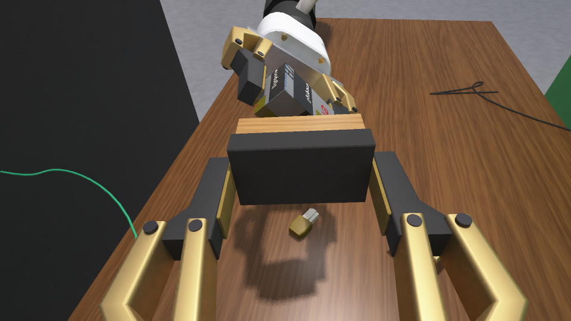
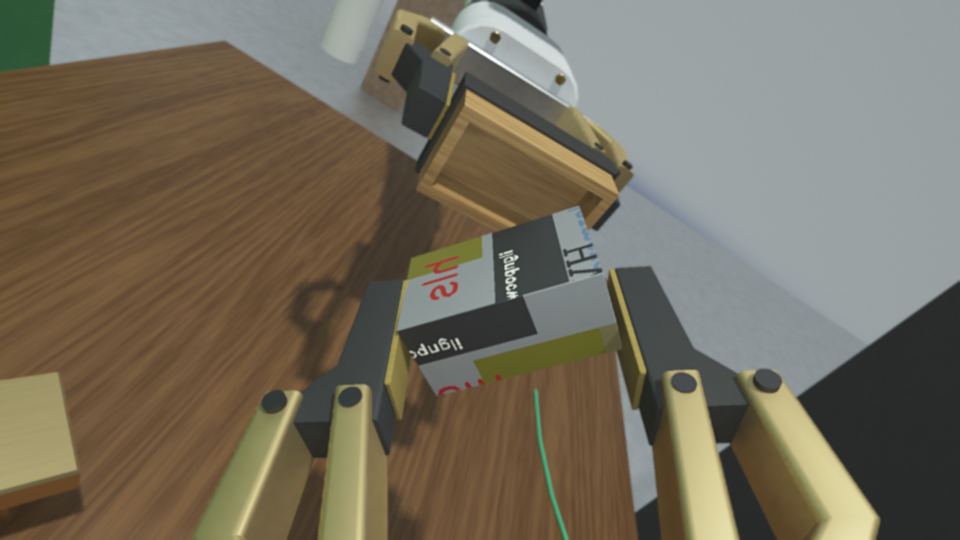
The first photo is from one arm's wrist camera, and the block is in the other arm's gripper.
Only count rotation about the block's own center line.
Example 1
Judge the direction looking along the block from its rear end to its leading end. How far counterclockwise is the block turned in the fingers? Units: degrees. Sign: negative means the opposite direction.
15
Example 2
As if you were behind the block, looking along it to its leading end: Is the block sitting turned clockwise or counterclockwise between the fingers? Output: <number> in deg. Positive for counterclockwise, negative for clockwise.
15
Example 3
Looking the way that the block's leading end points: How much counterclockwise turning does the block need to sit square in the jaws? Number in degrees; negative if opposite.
-15
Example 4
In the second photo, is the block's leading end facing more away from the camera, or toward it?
Away
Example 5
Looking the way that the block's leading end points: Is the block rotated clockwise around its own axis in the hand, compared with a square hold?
No
